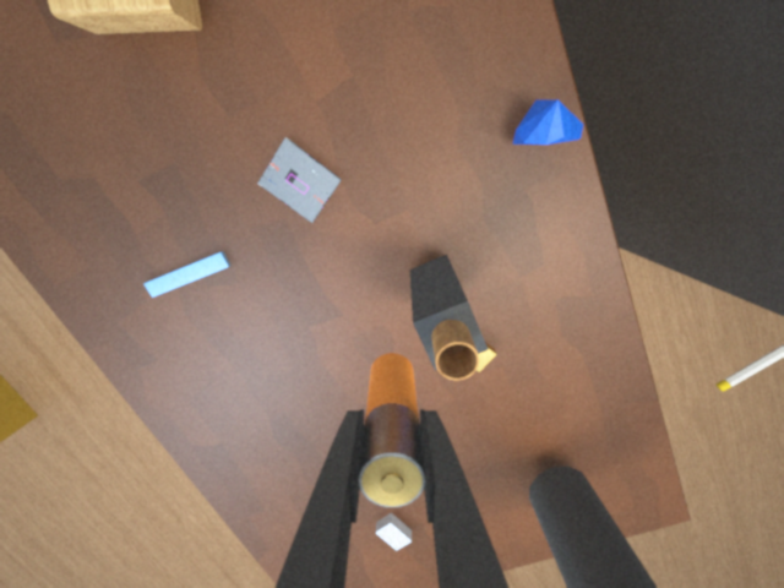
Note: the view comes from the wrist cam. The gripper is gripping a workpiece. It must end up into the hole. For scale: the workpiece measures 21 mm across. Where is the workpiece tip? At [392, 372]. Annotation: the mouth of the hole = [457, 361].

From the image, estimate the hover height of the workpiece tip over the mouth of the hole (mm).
22.3

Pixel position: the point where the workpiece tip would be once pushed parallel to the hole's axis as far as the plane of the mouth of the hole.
[393, 350]

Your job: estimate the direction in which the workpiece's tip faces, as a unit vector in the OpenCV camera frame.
[0.00, -0.29, 0.96]

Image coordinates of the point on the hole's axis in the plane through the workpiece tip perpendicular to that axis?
[463, 384]

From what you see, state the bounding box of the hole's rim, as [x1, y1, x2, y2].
[437, 344, 477, 378]

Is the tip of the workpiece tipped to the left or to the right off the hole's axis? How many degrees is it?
2.0° left

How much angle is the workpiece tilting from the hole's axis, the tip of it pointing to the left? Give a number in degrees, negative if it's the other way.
+2.0

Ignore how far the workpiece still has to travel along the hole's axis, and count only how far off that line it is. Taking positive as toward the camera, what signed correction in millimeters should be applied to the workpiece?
-11.1 mm

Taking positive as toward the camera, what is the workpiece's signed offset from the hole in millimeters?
+11.1 mm

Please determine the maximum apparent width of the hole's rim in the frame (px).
39

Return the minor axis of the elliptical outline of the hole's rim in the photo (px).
34

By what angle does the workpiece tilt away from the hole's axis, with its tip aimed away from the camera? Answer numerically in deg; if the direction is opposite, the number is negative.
+2.7

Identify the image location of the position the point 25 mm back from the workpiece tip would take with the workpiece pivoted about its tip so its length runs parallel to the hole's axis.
[390, 403]

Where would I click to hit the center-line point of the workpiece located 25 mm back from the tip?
[392, 400]

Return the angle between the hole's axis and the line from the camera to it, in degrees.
31.1

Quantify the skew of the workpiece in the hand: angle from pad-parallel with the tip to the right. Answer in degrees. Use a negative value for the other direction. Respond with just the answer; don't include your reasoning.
0.0

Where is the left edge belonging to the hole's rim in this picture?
[438, 363]
